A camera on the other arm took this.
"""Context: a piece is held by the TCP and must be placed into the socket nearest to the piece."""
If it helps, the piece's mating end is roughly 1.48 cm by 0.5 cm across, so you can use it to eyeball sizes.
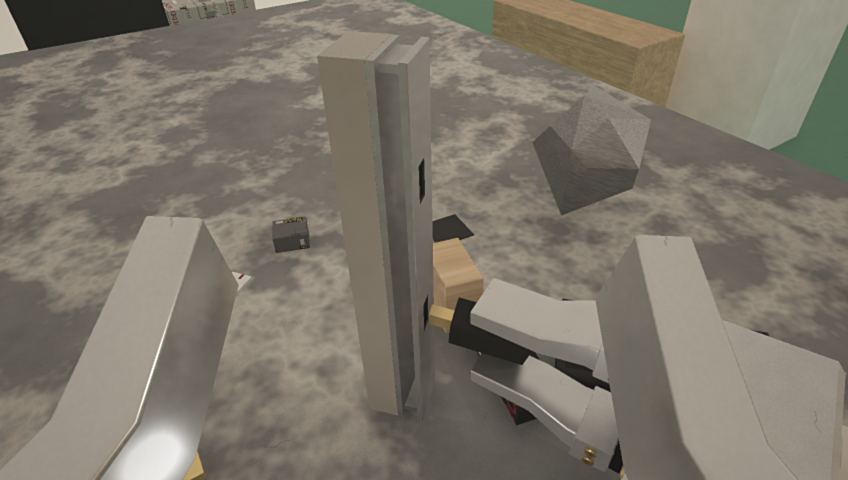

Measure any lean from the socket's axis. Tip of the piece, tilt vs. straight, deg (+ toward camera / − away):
6.3°
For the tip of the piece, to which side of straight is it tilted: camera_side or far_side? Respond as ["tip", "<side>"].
["tip", "camera_side"]
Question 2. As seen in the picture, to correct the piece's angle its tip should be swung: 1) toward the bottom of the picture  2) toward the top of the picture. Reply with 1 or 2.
1
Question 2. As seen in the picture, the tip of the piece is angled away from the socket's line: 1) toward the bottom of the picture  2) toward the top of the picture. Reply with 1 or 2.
2
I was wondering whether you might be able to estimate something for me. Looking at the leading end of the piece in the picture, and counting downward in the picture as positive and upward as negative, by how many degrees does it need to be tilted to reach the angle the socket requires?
+5.3°
